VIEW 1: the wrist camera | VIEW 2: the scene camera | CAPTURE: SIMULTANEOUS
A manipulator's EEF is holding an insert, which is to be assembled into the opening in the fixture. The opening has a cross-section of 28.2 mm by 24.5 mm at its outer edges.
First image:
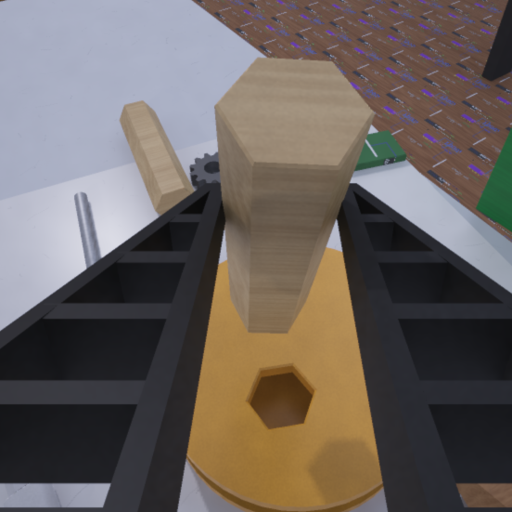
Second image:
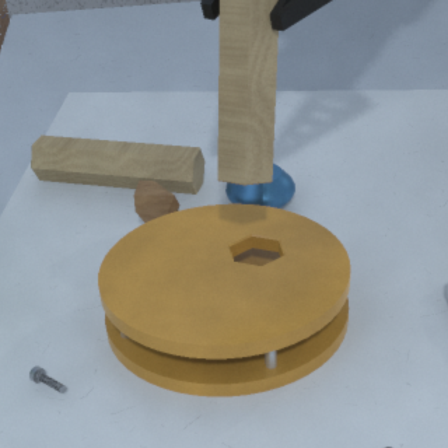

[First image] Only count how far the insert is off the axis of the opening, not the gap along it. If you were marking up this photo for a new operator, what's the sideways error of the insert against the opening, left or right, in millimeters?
Left, 4.4 mm
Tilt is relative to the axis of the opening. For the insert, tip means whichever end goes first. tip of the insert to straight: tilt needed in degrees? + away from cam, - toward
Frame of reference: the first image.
-14°
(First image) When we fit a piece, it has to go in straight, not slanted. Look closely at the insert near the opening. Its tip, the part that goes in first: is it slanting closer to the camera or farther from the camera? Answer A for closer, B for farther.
B
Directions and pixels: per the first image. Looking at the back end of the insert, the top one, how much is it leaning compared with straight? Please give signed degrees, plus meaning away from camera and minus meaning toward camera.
-14°
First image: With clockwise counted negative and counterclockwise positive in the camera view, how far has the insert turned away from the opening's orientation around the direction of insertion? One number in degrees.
-9°
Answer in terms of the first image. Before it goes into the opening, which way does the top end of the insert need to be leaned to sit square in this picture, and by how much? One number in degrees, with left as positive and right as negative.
3°
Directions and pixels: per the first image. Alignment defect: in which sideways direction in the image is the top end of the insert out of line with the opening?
Right
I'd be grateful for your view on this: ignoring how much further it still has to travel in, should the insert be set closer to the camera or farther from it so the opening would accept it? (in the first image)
closer
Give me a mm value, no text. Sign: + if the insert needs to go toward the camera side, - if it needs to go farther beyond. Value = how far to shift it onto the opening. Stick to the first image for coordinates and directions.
16.0
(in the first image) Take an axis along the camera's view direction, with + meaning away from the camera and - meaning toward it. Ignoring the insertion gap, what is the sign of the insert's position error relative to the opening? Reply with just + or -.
+
